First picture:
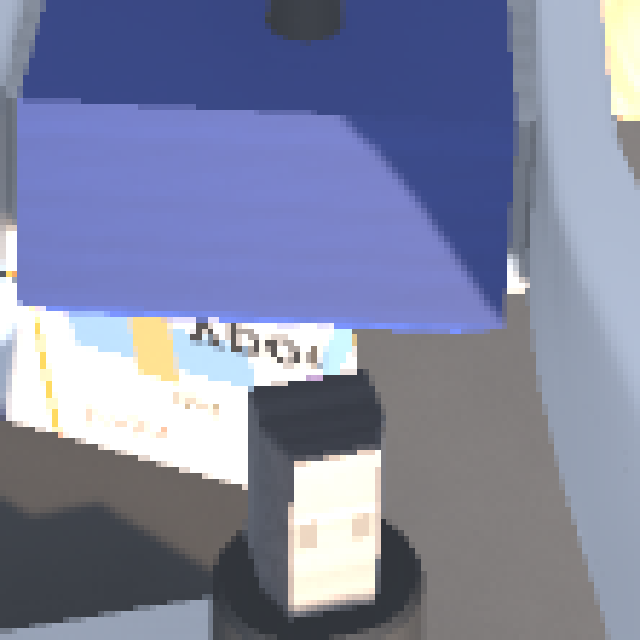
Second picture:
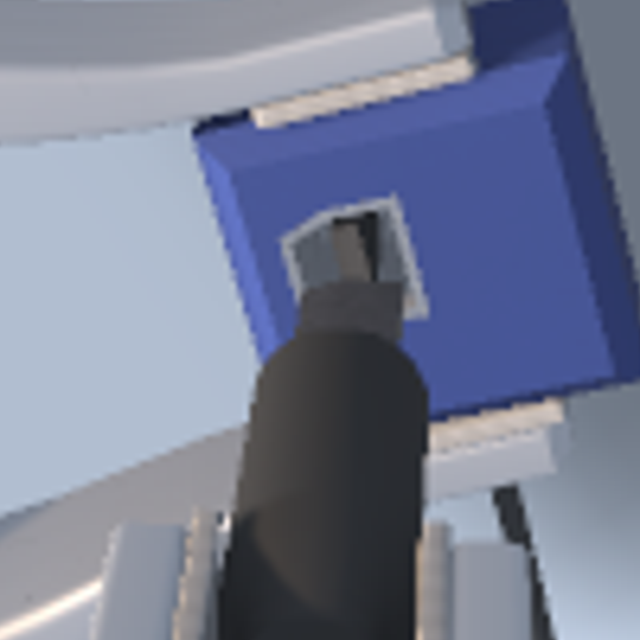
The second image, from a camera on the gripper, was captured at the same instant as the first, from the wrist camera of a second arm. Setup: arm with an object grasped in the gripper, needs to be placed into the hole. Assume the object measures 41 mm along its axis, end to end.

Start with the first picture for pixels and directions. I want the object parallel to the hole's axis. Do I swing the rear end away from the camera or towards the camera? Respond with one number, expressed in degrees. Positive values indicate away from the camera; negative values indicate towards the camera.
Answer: 0
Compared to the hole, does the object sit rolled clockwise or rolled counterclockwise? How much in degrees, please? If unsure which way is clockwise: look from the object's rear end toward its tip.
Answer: 17° clockwise
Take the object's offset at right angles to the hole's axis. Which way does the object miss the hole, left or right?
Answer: right
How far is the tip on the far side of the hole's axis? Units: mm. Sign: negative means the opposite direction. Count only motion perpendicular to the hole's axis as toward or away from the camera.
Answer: 1.1
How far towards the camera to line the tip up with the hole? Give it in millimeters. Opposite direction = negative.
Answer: 1.1
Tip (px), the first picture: (322, 414)
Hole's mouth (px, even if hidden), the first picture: (295, 247)
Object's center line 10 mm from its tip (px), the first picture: (318, 545)
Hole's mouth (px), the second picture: (352, 268)
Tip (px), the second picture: (351, 327)
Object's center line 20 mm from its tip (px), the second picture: (333, 481)
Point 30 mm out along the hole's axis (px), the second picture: (330, 489)
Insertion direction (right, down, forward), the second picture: [0.03, -0.29, 0.96]
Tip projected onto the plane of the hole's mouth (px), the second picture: (359, 241)
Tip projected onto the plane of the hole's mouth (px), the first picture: (330, 237)
